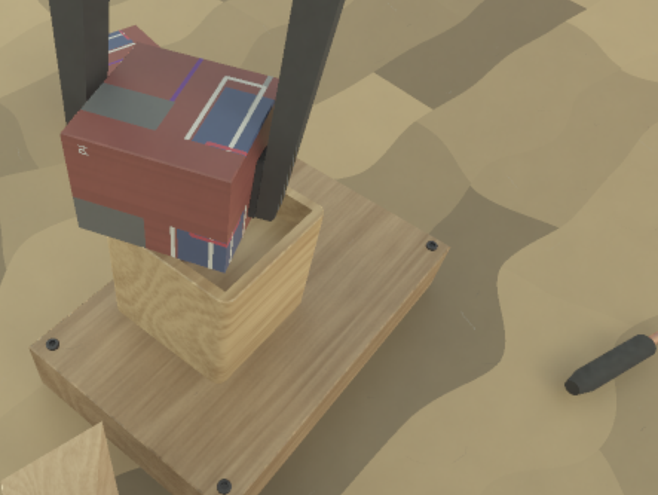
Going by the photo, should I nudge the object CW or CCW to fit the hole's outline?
Nudge it 19.5° CW.
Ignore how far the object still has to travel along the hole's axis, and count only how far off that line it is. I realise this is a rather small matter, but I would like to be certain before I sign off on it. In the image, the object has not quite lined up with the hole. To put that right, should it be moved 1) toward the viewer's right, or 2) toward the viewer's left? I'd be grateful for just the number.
1
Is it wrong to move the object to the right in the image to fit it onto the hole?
No
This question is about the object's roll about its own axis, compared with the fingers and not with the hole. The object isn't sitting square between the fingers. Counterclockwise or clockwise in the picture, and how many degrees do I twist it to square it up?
Counterclockwise, 2.4°
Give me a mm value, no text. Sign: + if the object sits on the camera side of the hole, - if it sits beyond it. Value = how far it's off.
7.9
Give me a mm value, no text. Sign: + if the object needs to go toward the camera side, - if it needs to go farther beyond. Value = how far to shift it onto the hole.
-7.9
